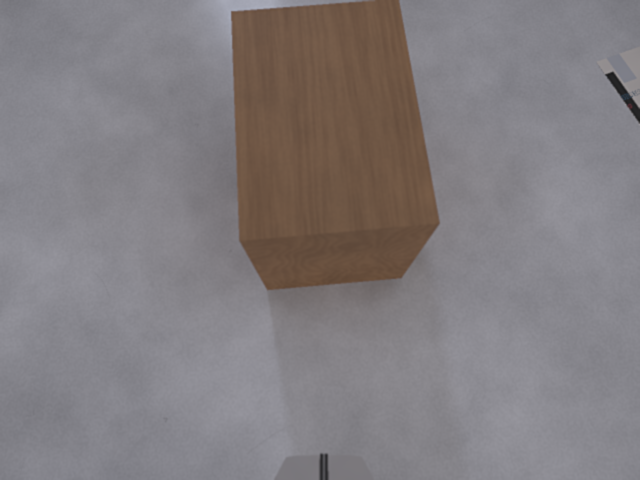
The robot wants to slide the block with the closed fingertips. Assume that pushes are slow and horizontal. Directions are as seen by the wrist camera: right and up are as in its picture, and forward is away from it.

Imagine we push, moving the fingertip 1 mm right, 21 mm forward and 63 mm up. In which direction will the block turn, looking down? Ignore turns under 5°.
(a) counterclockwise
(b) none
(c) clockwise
b

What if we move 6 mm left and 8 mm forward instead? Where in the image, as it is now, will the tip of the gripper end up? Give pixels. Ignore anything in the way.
(300, 448)
